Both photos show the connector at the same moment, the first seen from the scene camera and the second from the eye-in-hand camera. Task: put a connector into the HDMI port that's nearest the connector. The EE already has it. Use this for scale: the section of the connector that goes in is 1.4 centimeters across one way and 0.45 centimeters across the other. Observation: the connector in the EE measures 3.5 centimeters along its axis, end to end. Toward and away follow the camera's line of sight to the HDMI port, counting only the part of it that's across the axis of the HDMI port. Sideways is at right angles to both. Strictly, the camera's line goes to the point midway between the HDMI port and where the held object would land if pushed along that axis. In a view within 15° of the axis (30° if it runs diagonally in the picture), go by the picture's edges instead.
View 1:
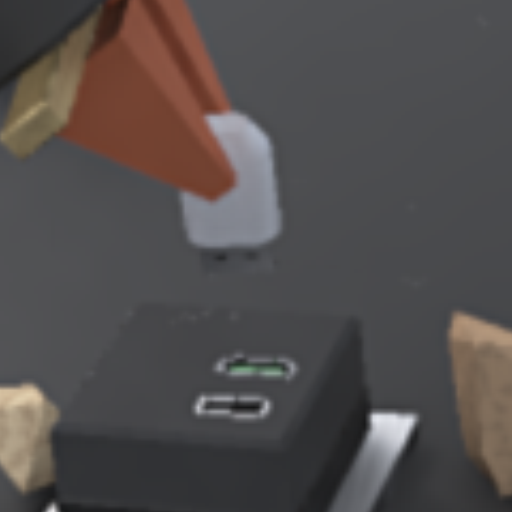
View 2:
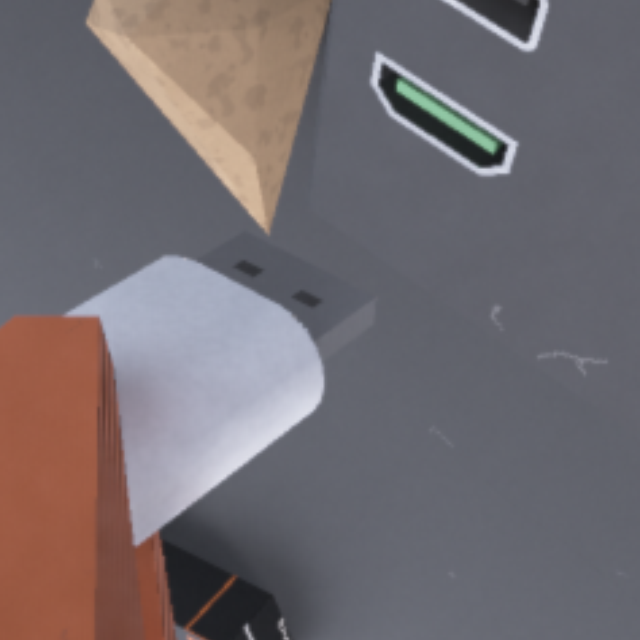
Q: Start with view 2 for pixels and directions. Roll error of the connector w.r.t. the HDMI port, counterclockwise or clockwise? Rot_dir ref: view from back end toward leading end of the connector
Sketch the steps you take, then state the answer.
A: Across its leading end, its midline runs from (246, 251) to (376, 318)
Matched to the HDMI port, that would run from (248, 237) to (372, 332)
So it's rolled about 13° counterclockwise
So: counterclockwise

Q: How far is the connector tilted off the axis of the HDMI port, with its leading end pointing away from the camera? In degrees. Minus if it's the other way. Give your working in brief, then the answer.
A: If it were straight, the connector would be seen about 59° from end-on
It's seen about 49° from end-on
Its back end leans 59 - 49 = 10° toward the camera, so its leading end points away from the camera
So: 10

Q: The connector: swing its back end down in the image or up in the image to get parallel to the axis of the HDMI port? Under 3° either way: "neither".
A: down

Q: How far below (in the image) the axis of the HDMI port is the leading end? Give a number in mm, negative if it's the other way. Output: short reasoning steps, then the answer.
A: Leading end at (309, 284), HDMI port at (440, 121)
Gap along the axis ≈ 21.5 mm
Pushed straight in, it lands at (456, 147)
Its miss has a component of 30.3 px down in the image
Scale that way ≈ 10.96 px/mm
Offset = 30.3 / 10.96 = 2.8 mm
So: 2.8
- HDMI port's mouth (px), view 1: (257, 366)
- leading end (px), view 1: (239, 266)
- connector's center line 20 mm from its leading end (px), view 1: (227, 187)
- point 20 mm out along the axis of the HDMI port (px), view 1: (247, 278)
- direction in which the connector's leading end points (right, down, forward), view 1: [0.15, 0.79, 0.60]
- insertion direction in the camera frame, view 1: [0.12, 0.90, 0.42]
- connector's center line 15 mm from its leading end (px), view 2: (185, 367)
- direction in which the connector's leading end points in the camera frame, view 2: [0.57, -0.45, 0.68]
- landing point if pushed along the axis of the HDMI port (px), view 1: (249, 361)

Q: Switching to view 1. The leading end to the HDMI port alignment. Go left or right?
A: right

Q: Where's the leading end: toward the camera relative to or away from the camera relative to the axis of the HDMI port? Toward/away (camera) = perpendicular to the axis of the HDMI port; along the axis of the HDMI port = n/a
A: away

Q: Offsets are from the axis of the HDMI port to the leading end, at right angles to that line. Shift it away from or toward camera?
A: Toward
